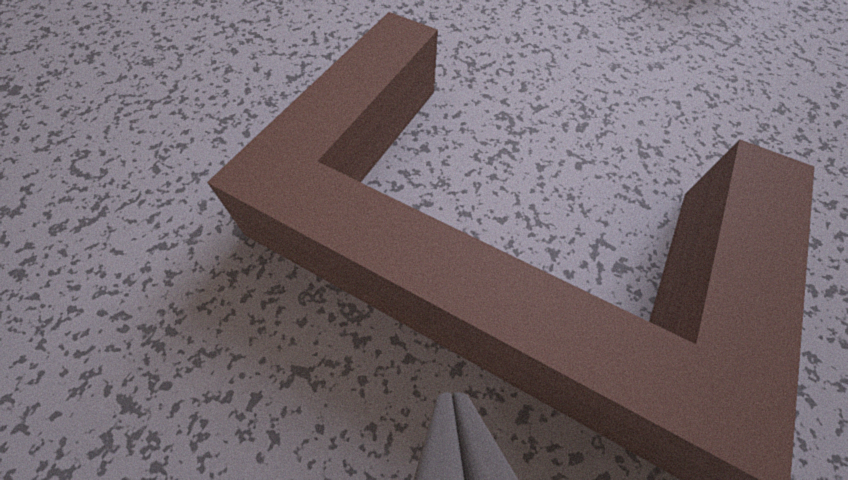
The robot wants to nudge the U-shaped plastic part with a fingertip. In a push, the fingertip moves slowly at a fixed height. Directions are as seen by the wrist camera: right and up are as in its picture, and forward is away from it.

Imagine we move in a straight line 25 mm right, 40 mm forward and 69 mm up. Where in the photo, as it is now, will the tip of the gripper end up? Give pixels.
[514, 156]

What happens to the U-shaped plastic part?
It slides along with almost no turn.
